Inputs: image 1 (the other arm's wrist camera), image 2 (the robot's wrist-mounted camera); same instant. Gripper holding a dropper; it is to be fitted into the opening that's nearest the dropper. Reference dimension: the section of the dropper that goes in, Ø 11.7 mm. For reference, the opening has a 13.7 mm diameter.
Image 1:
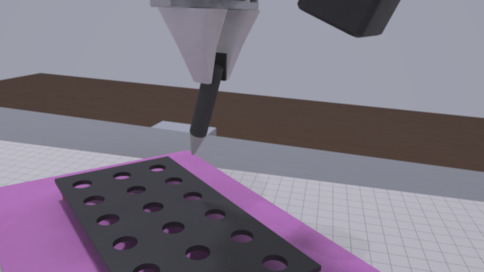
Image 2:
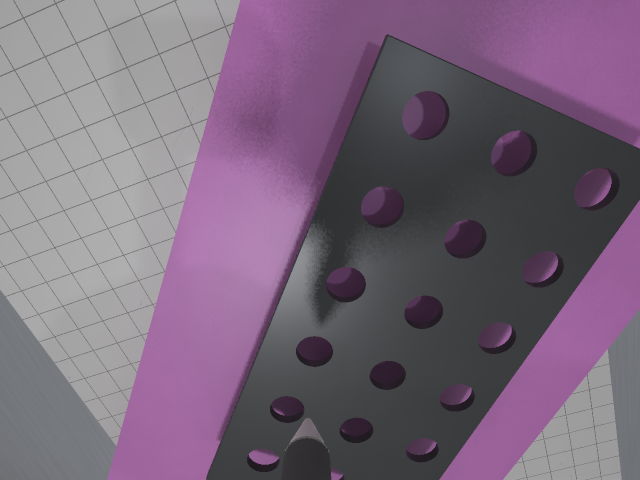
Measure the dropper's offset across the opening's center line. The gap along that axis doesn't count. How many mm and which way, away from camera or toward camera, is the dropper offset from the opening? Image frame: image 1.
1.9 mm away from the camera.
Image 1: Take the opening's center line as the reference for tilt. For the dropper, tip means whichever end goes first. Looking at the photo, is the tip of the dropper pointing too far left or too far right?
It's pointing too far left.
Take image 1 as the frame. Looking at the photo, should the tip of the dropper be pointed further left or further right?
It should be pointed further right.
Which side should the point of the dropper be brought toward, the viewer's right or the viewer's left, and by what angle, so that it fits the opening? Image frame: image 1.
The viewer's right, 12°
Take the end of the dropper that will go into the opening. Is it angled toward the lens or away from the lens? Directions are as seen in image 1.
Away from the lens
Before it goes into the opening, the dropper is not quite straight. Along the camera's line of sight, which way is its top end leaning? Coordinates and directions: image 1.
Toward the camera
